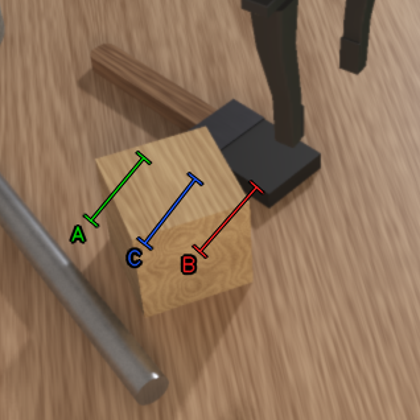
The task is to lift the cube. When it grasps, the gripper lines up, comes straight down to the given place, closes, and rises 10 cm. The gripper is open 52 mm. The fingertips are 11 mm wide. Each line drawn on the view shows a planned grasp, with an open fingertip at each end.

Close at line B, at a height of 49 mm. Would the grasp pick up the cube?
No
